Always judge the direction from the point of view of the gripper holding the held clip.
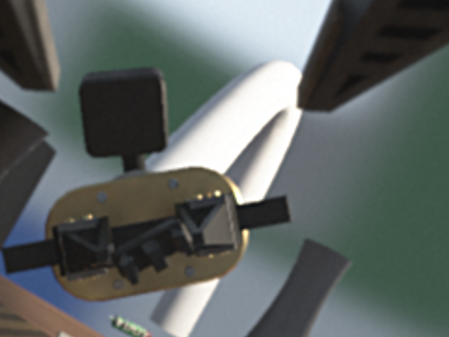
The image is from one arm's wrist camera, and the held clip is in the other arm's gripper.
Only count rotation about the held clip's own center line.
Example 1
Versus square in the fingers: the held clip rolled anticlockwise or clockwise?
clockwise
